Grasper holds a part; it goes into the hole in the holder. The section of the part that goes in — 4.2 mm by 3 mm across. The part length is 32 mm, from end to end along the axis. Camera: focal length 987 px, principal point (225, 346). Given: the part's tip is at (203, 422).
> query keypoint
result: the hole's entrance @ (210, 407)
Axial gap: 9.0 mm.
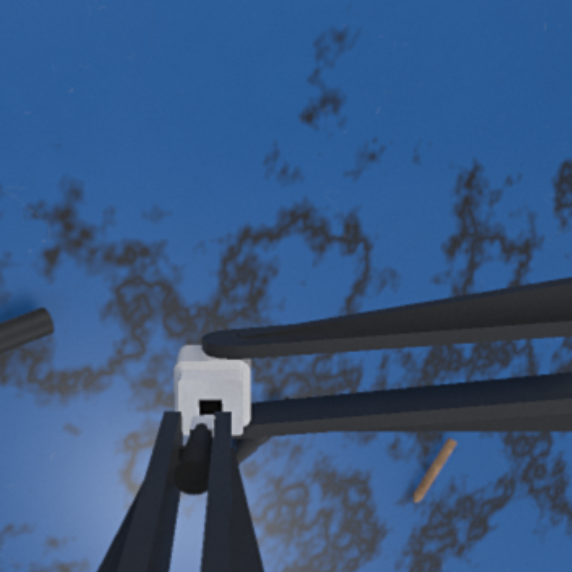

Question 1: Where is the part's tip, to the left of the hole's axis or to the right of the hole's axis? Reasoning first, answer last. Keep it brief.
Tip at (203, 422), hole at (210, 407)
Gap along the axis ≈ 9.0 mm
Pushed straight in, it lands at (205, 407)
Its miss has a component of 5.0 px to the left
Scale that way ≈ 4.82 px/mm
Offset = 5.0 / 4.82 = 1.0 mm
=> left
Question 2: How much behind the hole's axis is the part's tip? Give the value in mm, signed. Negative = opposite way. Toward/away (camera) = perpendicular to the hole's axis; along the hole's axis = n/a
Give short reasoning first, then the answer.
Tip at (203, 422), hole at (210, 407)
Gap along the axis ≈ 9.0 mm
Pushed straight in, it lands at (205, 407)
Its miss has a component of 0.8 px away from the viewer
Scale that way ≈ 4.58 px/mm
Offset = 0.8 / 4.58 = 0.2 mm
=> 0.2
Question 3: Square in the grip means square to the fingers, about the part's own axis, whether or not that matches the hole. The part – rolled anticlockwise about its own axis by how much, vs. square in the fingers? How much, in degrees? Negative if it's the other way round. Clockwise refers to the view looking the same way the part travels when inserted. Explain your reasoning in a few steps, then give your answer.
Across its tip, its midline runs from (193, 422) to (214, 421)
Square in the fingers, that would run from (193, 422) to (214, 422)
So it's rolled about 2° anticlockwise
=> 2
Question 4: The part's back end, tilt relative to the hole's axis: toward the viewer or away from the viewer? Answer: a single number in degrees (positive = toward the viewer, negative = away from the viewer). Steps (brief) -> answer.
If it were straight, the part would be seen about 19° from end-on
It's seen about 17° from end-on
Its back end leans 19 - 17 = 2° toward the viewer, so its tip points away from the viewer
=> 2
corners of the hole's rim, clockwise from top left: (199, 399), (221, 399), (222, 415), (199, 415)
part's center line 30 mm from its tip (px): (194, 473)
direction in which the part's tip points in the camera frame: [0.03, -0.21, 0.98]
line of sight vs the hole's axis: 19°
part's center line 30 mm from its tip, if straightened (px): (195, 480)
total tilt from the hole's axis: 3°
